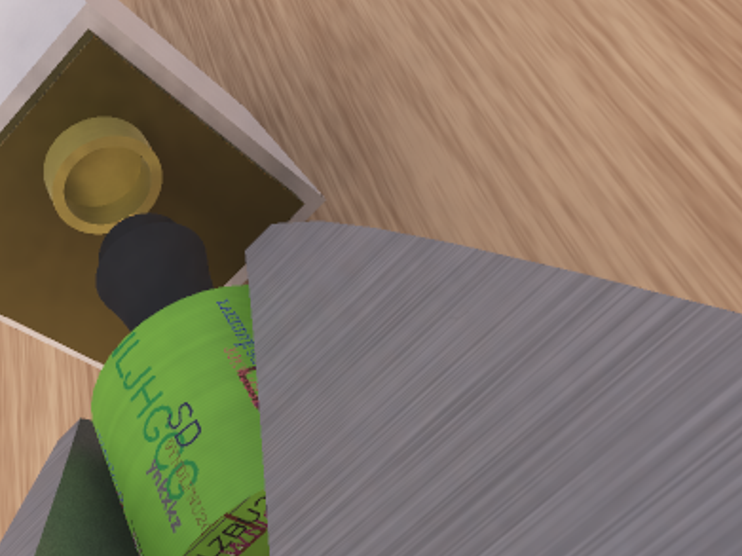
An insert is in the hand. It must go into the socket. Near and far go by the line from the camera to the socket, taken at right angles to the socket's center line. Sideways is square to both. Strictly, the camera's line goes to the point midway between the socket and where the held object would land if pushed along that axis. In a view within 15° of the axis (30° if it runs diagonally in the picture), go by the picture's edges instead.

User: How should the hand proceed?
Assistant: It's lined up and straight, so slide it straight in.

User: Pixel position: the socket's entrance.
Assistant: (108, 186)

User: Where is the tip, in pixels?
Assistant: (140, 248)

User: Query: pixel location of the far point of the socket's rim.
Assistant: (124, 218)

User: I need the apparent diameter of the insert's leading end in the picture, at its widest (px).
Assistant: 84 px

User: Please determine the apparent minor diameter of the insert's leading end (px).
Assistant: 64 px

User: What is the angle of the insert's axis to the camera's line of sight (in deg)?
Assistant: 40°

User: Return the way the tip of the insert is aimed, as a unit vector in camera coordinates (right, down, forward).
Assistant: [-0.31, -0.55, 0.77]

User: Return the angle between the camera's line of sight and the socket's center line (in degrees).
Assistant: 35°

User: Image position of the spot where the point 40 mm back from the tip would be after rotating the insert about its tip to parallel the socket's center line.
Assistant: (249, 458)

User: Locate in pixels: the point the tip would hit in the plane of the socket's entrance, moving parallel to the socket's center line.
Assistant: (108, 186)

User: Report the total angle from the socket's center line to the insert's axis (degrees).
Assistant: 0°
